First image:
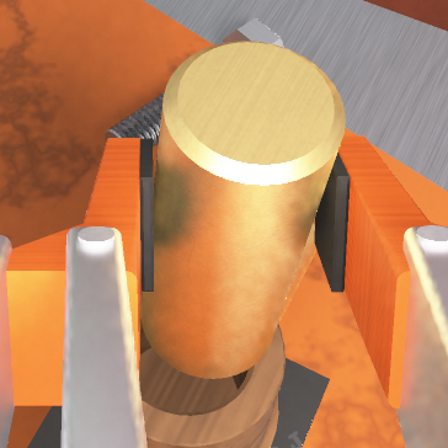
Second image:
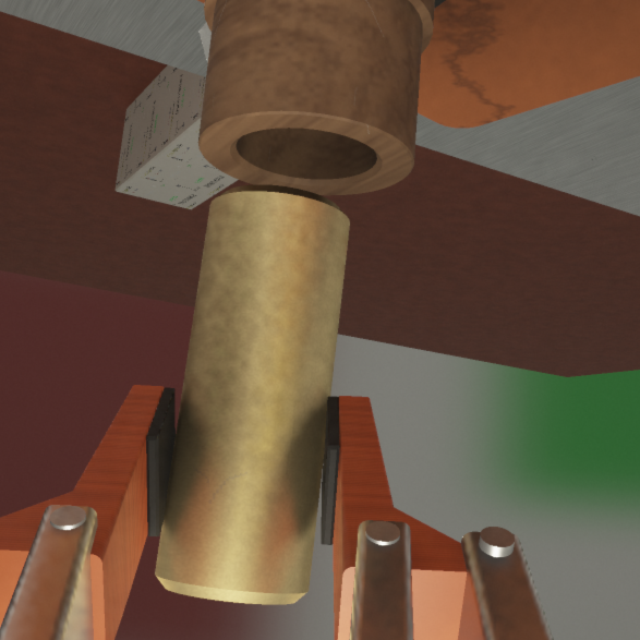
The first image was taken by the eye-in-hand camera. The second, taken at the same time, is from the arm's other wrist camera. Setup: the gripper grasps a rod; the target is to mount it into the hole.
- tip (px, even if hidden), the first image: [206, 319]
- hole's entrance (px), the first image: [185, 347]
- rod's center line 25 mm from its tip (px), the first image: [220, 257]
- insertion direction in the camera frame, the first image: [0.02, 0.61, 0.79]
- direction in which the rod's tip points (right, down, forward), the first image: [-0.01, 0.61, 0.79]
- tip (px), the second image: [281, 206]
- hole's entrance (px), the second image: [306, 159]
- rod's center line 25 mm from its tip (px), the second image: [264, 334]
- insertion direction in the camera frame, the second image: [0.08, -0.97, 0.22]
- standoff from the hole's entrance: 9.1 mm
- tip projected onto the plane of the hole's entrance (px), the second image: [285, 161]
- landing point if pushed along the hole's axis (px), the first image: [203, 339]

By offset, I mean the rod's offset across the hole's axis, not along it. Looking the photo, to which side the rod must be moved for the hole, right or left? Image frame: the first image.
Left

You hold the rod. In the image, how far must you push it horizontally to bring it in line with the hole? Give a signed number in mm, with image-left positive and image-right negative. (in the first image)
+3.5 mm

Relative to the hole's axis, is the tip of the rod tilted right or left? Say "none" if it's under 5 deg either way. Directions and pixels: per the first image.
none

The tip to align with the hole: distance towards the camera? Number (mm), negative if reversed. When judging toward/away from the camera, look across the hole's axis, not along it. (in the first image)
2.4

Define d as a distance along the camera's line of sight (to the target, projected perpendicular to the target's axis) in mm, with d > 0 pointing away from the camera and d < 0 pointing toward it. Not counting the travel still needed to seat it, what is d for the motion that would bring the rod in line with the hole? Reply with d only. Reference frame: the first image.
-2.4
